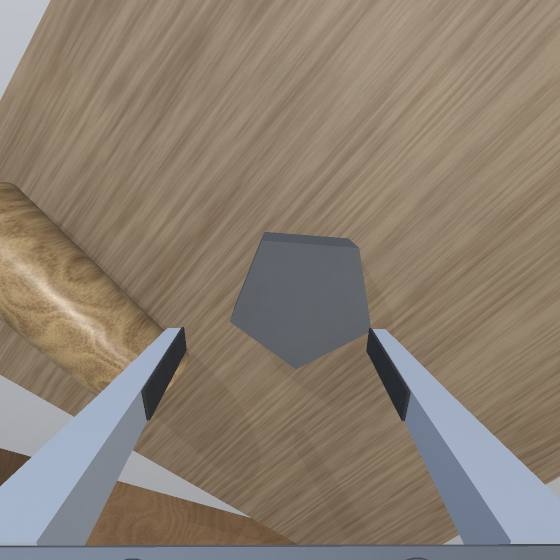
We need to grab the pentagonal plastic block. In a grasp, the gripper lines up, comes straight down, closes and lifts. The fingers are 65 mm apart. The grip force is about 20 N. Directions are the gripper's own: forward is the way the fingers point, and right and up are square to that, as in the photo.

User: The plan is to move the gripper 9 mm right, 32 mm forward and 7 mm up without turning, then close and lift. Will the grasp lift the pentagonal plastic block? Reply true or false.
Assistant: true

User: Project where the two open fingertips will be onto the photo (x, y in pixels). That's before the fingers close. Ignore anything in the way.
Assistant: (225, 287) and (369, 288)

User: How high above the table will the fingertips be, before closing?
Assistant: 9 mm

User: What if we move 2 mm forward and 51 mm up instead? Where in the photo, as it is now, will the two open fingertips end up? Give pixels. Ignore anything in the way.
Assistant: (170, 189) and (384, 191)

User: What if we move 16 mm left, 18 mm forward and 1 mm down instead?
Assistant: (160, 317) and (316, 318)

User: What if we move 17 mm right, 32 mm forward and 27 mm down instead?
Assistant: (246, 352) and (377, 352)

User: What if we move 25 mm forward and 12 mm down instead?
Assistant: (205, 332) and (348, 332)
